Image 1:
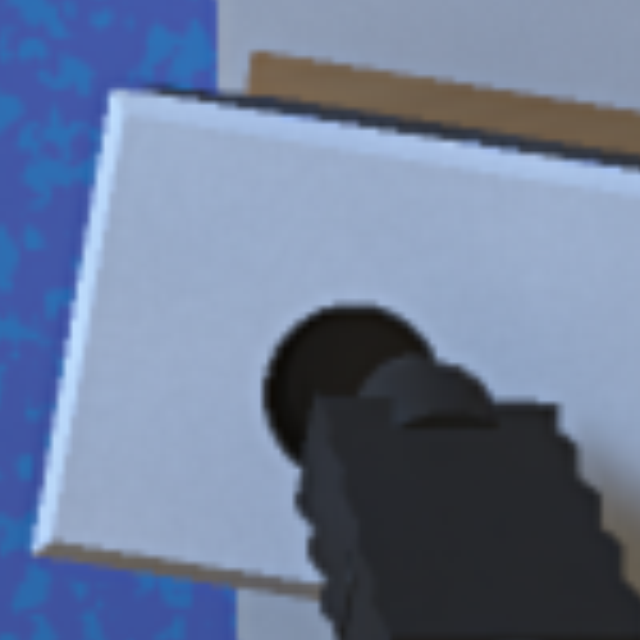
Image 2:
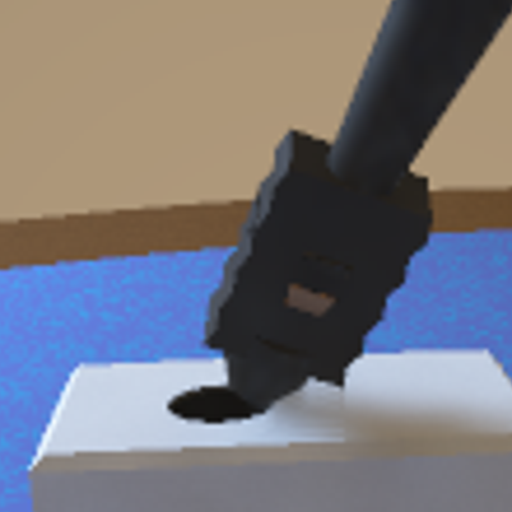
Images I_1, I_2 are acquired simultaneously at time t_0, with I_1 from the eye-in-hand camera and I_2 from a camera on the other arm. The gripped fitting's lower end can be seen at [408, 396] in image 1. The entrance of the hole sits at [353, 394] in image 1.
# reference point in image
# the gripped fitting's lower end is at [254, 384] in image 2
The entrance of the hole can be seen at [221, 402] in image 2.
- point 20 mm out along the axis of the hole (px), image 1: [301, 432]
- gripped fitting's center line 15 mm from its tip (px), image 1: [454, 531]
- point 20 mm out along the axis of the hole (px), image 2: [213, 227]
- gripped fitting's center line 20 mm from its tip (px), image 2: [322, 249]
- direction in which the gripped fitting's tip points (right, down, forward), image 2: [-0.40, 0.64, 0.65]
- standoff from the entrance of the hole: 2 mm
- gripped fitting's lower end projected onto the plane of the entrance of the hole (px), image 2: [255, 399]
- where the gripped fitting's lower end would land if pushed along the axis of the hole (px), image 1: [411, 393]

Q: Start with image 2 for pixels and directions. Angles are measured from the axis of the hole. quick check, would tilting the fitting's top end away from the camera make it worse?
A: no

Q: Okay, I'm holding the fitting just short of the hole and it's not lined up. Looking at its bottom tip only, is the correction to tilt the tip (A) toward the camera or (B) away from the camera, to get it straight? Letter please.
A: A

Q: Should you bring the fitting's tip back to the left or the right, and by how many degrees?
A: The right, 21°

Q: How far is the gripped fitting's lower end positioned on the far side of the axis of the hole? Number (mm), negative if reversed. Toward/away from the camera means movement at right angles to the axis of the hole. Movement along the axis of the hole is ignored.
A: +1

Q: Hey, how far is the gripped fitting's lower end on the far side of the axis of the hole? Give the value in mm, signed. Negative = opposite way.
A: +1
